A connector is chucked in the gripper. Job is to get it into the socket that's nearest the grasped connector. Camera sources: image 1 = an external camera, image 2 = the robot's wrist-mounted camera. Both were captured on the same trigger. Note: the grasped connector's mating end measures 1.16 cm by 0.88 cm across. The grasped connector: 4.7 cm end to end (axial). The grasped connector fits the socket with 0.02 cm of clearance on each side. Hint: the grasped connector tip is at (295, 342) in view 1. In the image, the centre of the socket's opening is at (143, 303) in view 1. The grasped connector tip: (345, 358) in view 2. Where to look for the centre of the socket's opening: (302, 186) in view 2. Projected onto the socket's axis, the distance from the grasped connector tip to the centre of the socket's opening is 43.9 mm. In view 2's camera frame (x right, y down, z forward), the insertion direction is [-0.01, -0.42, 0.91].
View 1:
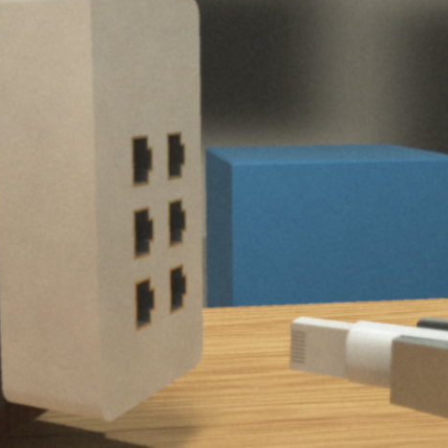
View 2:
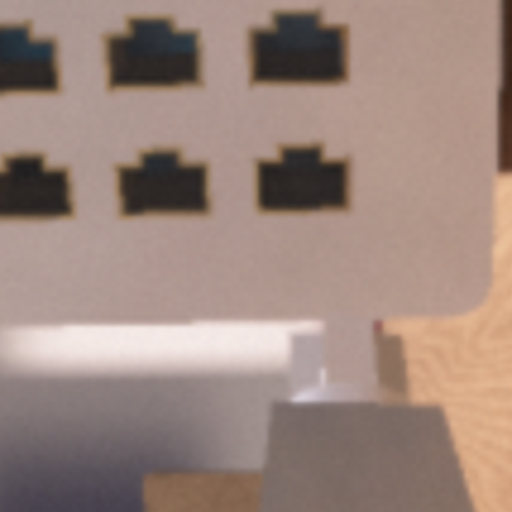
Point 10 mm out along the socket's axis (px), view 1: (175, 307)
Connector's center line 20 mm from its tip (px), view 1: (374, 354)
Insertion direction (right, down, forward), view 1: [-0.90, -0.04, 0.44]
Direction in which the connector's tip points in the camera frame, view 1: [-0.88, -0.04, 0.47]
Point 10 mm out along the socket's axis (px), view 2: (301, 215)
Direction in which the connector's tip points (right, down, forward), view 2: [-0.01, -0.45, 0.89]
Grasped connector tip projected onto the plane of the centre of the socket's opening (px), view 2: (337, 196)
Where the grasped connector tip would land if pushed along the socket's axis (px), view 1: (140, 322)

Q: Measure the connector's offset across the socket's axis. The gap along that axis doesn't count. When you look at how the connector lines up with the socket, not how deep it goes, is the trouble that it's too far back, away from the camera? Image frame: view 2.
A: Yes

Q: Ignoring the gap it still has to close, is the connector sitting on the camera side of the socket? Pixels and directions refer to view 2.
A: No

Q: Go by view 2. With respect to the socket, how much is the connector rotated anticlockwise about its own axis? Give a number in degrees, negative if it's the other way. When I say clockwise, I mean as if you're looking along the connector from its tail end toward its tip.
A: -3

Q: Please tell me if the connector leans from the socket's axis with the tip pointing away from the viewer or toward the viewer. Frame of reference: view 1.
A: Away

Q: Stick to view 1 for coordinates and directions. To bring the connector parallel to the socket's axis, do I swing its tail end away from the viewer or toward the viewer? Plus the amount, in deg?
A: Away, 2 deg
